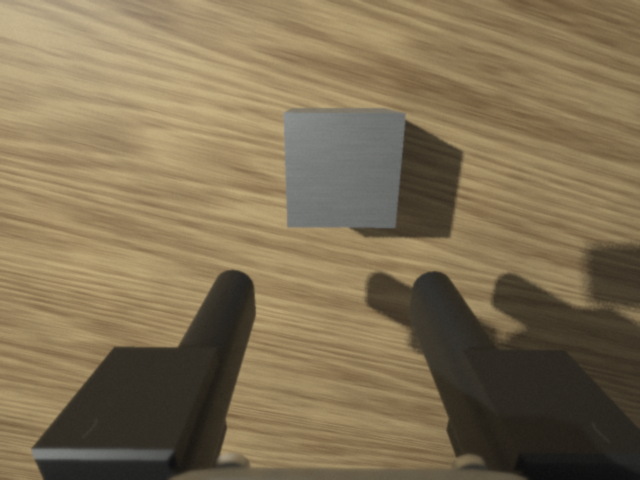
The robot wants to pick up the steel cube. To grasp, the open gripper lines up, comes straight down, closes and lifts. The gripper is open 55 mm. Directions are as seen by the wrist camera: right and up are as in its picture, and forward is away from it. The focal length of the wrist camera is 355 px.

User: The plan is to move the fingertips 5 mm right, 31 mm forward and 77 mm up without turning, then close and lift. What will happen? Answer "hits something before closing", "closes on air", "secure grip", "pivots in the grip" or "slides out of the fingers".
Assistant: secure grip

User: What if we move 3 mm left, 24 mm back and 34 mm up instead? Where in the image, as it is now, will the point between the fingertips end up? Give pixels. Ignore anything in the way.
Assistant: [325, 194]

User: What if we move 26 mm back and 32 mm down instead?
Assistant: [336, 431]

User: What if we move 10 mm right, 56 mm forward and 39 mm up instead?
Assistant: [348, 206]

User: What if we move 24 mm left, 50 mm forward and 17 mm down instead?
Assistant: [280, 317]

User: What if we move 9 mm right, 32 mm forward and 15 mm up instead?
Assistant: [350, 255]

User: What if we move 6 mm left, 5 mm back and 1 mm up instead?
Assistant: [314, 299]

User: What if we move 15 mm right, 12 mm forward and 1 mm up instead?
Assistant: [371, 292]
